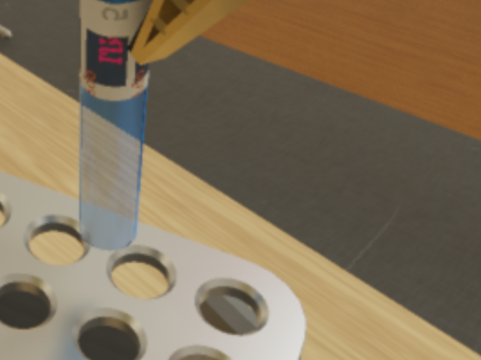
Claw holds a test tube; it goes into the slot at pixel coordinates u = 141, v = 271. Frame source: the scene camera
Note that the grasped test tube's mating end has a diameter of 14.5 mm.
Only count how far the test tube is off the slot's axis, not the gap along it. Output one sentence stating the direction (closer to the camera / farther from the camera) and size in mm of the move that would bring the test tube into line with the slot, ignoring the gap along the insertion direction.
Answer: Move it 5.9 mm farther from the camera.
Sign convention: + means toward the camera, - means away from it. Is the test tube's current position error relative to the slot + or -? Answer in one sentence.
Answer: The error is +.
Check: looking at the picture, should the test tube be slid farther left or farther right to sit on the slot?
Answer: Farther right
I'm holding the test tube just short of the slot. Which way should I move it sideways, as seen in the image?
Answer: Right.
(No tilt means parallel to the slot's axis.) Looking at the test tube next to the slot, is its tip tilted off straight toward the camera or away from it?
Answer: Its tip is tilted off away from the camera.
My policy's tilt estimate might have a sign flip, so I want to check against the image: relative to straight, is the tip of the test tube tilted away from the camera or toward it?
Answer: The tip is tilted away from the camera.
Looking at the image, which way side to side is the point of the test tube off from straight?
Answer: Right
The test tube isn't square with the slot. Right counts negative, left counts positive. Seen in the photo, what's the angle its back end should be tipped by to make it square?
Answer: -4°
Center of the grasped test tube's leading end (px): (107, 230)
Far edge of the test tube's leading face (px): (111, 210)
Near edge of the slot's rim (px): (137, 293)
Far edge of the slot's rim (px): (144, 250)
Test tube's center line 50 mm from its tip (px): (113, 84)
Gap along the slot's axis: 19.5 mm
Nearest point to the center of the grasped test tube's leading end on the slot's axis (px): (150, 221)
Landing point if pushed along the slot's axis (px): (100, 280)
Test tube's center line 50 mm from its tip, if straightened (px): (131, 76)
